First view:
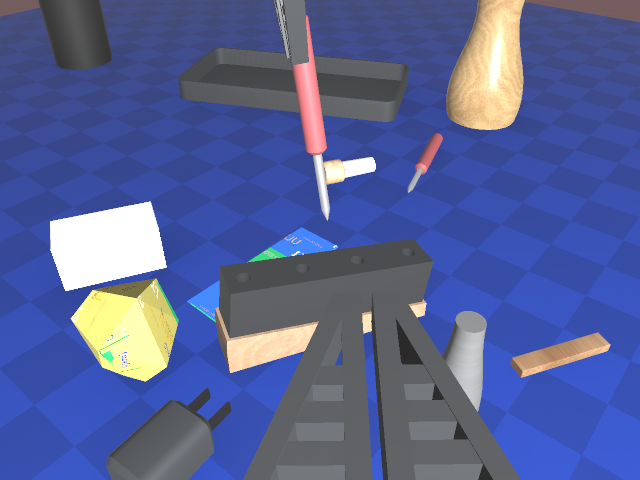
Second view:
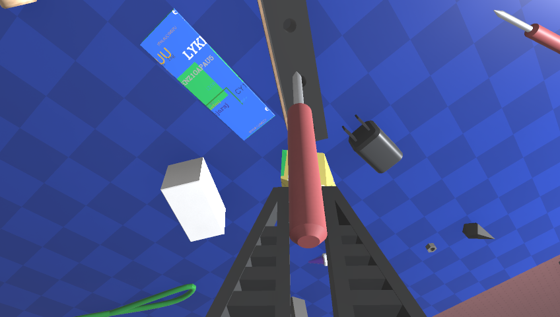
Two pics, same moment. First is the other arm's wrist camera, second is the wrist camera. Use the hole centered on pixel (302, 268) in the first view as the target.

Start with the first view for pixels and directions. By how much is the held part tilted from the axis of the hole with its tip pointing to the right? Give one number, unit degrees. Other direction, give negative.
15
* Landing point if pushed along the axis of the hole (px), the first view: [321, 260]
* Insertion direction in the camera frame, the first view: [-0.11, 0.82, 0.56]
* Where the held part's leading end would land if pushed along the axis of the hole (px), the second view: [290, 62]
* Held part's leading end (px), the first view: [327, 220]
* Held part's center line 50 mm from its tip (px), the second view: [300, 134]
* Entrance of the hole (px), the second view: [300, 81]
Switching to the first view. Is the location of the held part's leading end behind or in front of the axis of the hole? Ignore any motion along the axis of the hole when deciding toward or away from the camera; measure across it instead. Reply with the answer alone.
Behind
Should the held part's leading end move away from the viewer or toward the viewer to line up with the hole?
Toward
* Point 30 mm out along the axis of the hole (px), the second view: [309, 96]
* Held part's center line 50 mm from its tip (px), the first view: [312, 120]
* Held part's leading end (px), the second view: [296, 72]
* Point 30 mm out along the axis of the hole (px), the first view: [309, 216]
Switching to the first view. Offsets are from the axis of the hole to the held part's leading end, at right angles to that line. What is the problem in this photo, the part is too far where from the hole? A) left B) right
B
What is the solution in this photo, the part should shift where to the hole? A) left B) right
A
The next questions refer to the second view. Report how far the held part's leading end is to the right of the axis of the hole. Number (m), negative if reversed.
-0.006
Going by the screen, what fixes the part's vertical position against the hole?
Bring it lower
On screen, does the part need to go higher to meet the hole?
No
